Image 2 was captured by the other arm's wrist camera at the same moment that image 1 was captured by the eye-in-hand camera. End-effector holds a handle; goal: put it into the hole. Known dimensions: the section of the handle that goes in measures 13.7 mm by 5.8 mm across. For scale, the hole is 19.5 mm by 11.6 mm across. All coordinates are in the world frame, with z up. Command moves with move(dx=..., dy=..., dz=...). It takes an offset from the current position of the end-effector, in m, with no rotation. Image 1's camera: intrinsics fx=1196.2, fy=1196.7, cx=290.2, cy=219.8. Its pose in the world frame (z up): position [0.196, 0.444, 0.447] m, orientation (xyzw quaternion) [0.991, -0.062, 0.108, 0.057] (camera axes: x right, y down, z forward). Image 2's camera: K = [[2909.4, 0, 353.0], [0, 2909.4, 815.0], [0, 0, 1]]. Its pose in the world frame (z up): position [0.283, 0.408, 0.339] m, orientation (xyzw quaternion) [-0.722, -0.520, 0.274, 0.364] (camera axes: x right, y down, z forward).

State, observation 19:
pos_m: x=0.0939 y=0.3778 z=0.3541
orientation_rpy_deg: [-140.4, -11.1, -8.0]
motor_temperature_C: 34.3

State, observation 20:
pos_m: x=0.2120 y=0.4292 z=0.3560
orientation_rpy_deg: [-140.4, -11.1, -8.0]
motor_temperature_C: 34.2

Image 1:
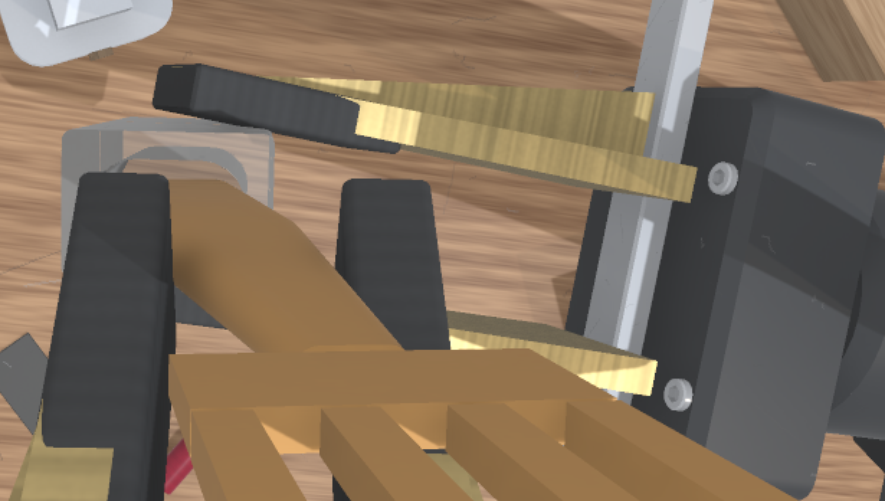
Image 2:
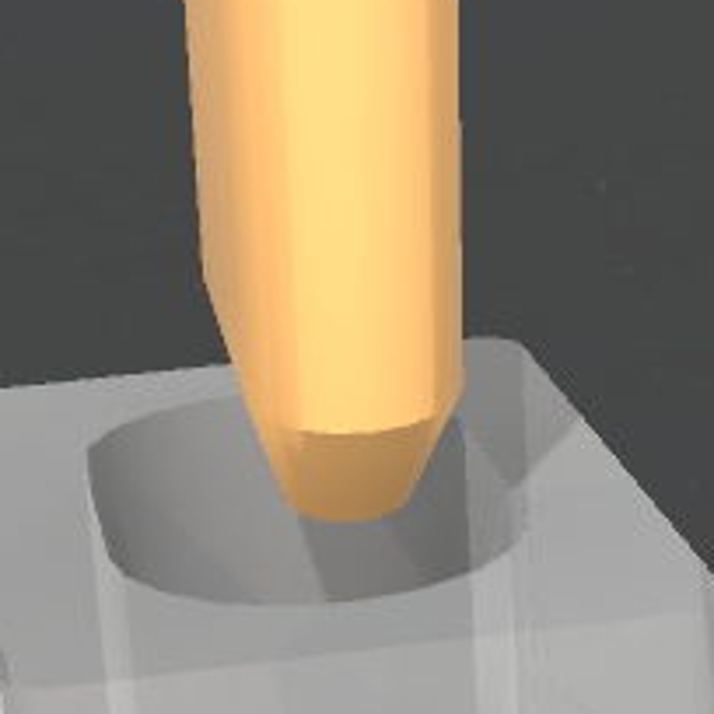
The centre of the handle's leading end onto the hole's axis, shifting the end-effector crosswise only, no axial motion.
move(dx=-0.0016, dy=-0.0007, dz=-0.0003)
